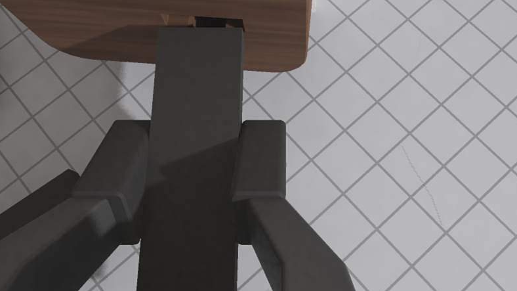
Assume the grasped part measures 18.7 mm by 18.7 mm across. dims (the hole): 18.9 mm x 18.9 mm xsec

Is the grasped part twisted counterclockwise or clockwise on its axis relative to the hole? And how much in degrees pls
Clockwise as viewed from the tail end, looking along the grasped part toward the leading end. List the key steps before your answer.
Across its leading end, its midline runs from x=170, y=48 to x=246, y=48
Matched to the hole, that would run from x=170, y=49 to x=246, y=48
So it's rolled about 2° clockwise
Final answer: 2° clockwise

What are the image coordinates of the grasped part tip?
x=208, y=48

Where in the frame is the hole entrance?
x=209, y=39

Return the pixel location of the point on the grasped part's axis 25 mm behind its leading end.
x=203, y=146

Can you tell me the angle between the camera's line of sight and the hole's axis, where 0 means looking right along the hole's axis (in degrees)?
61

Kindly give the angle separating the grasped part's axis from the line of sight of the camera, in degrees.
61

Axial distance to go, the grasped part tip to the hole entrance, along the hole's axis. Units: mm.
2.7 mm

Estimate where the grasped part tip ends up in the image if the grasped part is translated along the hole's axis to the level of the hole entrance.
x=209, y=39

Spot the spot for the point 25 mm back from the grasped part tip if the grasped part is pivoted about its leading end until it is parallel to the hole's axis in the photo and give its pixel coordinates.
x=193, y=145
